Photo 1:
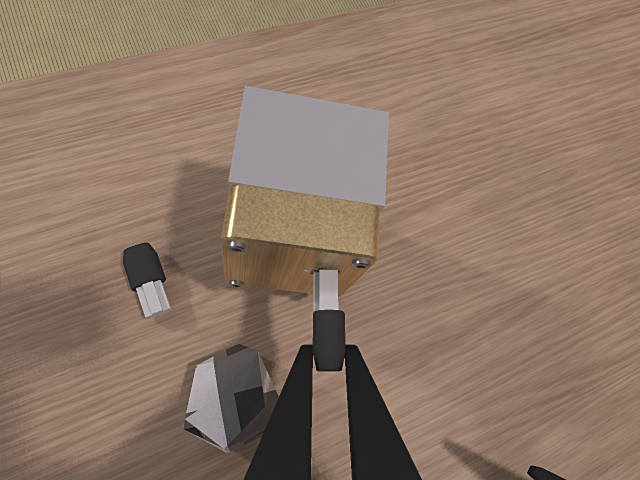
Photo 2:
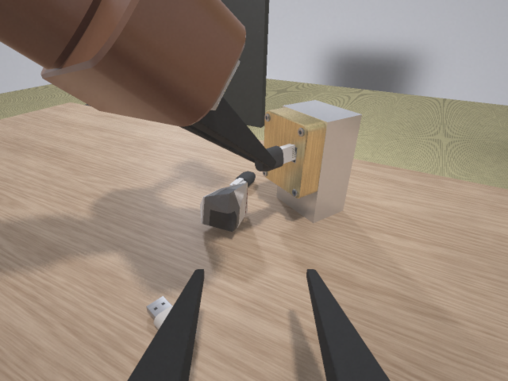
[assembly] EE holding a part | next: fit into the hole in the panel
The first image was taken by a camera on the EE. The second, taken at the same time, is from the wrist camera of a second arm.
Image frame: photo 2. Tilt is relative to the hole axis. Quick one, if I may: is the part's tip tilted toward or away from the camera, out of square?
Away
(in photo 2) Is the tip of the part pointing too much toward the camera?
No
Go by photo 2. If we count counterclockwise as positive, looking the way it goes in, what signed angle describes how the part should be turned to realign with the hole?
-10°
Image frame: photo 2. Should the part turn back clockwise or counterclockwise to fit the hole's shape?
clockwise
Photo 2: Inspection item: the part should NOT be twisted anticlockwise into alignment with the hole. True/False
True
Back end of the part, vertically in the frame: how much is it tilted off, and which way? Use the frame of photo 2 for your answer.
3°, down
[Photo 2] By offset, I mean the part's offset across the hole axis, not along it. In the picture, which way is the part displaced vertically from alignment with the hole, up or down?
Up
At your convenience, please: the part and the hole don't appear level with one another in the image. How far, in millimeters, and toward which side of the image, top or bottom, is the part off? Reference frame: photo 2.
Toward the top, 1.9 mm
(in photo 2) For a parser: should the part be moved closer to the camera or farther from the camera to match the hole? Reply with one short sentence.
It should be moved farther from the camera.
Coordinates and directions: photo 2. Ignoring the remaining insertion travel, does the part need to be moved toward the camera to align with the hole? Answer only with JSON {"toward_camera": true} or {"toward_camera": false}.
{"toward_camera": false}
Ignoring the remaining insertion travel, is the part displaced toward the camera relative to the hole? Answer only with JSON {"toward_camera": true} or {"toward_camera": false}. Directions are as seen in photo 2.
{"toward_camera": true}
